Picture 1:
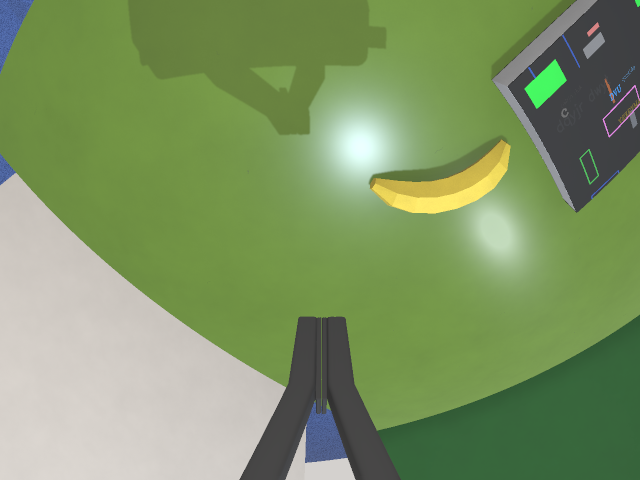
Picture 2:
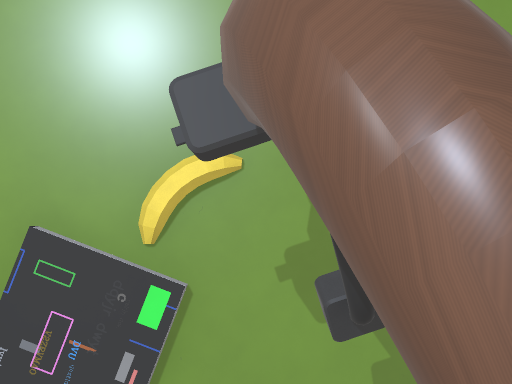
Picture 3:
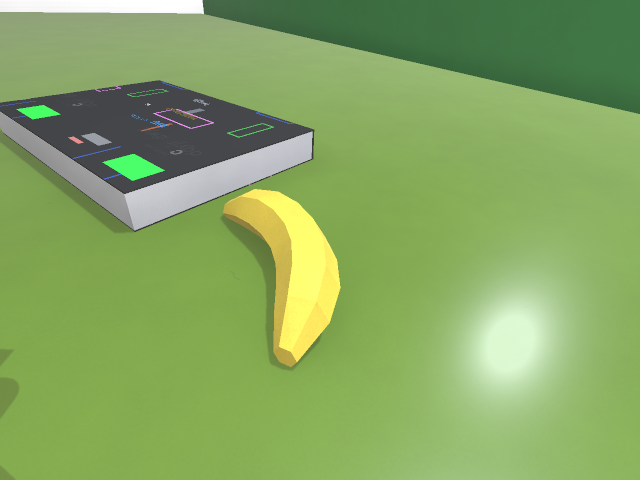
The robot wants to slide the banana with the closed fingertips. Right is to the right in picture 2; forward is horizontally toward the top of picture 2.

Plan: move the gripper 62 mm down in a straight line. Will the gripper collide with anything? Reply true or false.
false
